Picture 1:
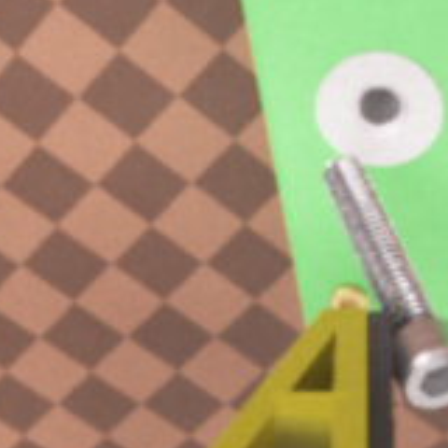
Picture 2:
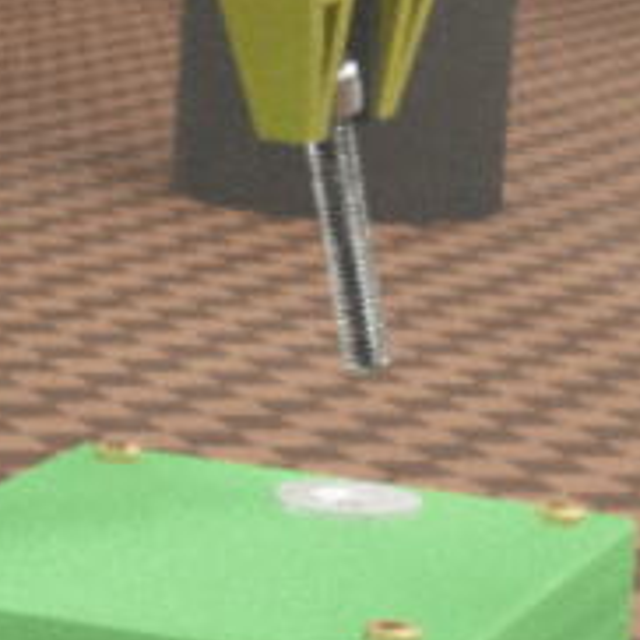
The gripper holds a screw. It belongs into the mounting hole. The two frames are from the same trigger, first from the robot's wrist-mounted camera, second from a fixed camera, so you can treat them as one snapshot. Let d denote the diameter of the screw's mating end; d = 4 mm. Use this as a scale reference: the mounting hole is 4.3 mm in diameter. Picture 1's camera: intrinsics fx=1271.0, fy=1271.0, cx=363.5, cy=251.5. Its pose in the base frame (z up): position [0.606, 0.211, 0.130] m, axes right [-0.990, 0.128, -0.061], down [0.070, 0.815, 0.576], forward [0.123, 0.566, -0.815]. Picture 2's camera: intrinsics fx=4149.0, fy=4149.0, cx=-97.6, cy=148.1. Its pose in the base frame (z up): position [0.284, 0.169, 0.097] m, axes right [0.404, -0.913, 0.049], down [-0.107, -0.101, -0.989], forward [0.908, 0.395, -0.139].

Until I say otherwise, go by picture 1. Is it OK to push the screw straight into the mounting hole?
No. Tilt the screw's tail end 20° to the left and 2° nearer to the camera, pivoting on its tip. Shift the screw 2.8 mm to the right and 0.6 mm nearer to the camera. Then guide it straight in.
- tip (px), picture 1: (342, 172)
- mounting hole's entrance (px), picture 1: (379, 111)
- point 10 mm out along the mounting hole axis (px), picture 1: (373, 163)
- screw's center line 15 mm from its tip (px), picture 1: (390, 274)
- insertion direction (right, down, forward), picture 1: [0.06, -0.58, 0.82]
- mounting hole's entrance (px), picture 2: (348, 495)
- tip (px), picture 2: (367, 362)
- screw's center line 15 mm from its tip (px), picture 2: (341, 205)
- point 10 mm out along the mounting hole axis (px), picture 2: (355, 381)
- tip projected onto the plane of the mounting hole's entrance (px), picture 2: (359, 490)
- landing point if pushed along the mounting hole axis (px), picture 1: (350, 112)
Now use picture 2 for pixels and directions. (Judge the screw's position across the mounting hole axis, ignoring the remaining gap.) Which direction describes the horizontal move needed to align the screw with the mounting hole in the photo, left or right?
Left
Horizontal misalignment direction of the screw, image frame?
right
